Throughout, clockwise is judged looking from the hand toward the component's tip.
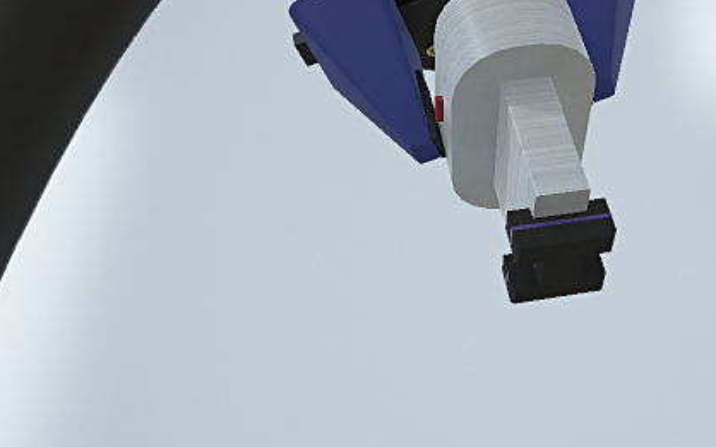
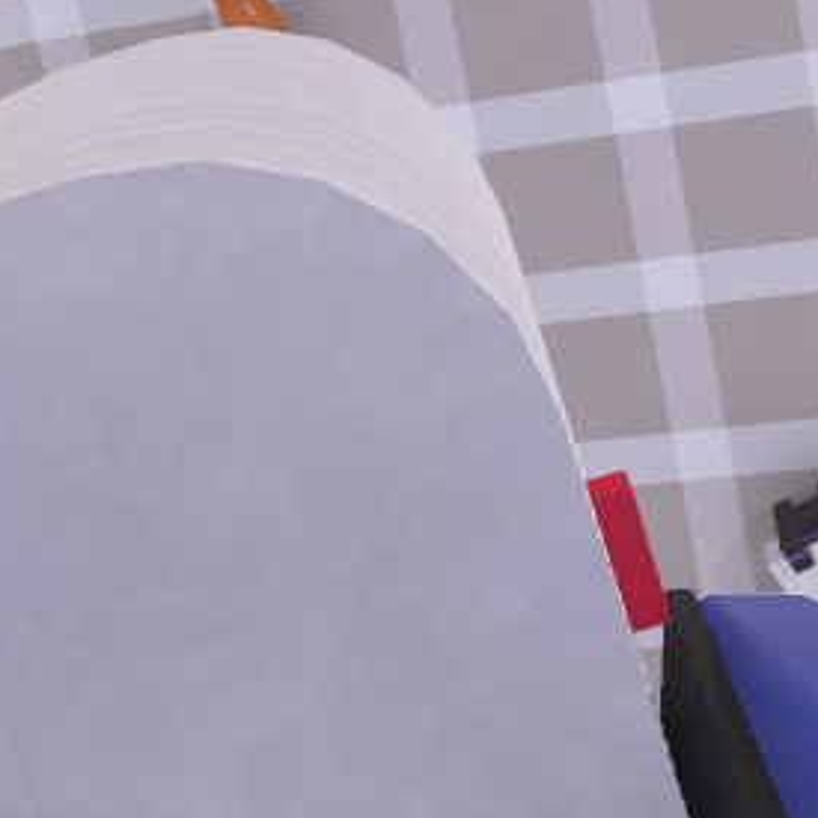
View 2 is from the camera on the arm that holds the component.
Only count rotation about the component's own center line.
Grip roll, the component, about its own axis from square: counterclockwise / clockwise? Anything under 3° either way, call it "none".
counterclockwise

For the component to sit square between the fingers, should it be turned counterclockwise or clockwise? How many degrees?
18° clockwise
